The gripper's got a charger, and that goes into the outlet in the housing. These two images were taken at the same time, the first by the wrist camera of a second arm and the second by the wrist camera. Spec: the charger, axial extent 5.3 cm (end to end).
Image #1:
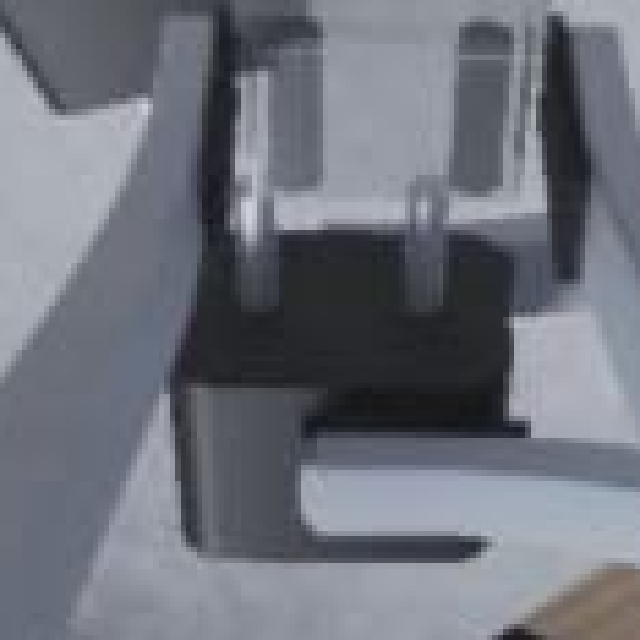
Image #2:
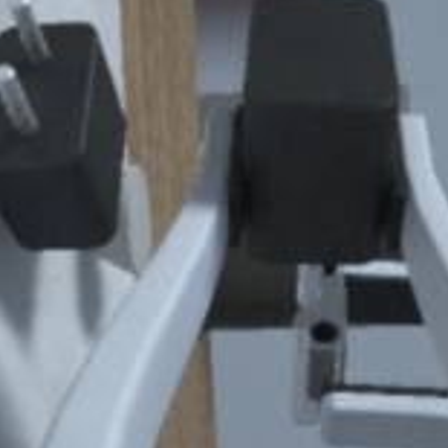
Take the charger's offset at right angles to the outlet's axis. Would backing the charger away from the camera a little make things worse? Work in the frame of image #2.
Yes
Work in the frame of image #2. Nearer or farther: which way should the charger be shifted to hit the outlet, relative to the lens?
Nearer
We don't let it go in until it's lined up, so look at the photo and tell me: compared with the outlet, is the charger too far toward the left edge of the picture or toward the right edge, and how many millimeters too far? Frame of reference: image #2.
Toward the left edge, 3.5 mm
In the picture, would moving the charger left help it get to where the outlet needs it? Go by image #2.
No
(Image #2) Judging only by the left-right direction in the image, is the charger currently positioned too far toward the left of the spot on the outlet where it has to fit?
Yes
